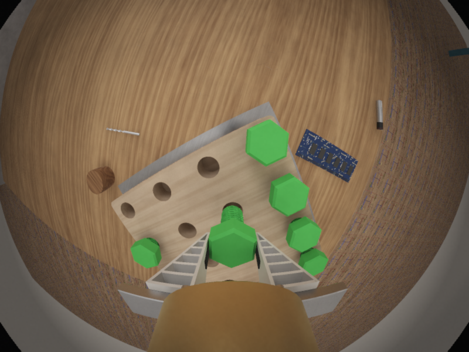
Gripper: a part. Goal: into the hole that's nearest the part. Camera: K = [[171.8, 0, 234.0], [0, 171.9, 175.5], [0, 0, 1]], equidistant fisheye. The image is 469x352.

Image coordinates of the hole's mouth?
(232, 211)
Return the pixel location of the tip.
(232, 214)
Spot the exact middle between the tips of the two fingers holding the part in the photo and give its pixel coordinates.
(232, 236)
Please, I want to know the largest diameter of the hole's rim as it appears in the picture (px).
21 px
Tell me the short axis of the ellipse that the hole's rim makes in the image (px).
18 px
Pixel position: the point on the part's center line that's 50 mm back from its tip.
(232, 249)
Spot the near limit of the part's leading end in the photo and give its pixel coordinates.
(232, 205)
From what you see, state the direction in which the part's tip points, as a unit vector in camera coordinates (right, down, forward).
[-0.01, -0.27, 0.96]
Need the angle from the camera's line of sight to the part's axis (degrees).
28°
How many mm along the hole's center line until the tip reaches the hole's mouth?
10 mm
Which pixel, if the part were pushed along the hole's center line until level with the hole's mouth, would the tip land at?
(232, 209)
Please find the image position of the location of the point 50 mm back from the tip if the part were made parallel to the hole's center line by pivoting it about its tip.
(232, 249)
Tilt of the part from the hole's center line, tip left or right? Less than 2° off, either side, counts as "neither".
neither
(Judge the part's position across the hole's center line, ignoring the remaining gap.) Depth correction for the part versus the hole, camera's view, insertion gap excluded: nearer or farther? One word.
farther
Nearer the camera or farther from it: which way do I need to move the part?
Farther from it.
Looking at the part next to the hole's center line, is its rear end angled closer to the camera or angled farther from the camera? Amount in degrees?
0°
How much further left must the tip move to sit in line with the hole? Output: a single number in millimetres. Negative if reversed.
0
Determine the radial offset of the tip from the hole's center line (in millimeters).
2 mm
